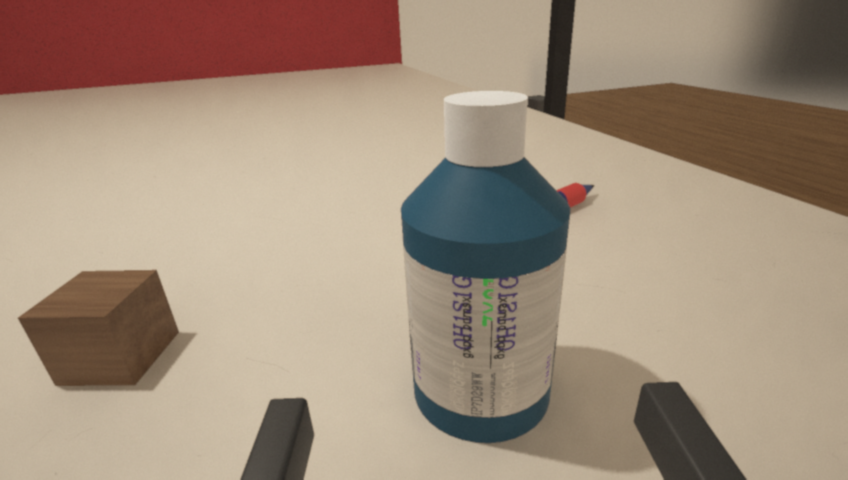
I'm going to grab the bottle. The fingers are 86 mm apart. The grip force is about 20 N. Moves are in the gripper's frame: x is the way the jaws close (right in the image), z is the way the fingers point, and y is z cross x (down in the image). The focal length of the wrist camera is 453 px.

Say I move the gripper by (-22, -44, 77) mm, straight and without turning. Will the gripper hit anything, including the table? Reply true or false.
true

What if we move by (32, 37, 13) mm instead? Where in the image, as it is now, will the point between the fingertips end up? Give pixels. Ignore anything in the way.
(565, 455)
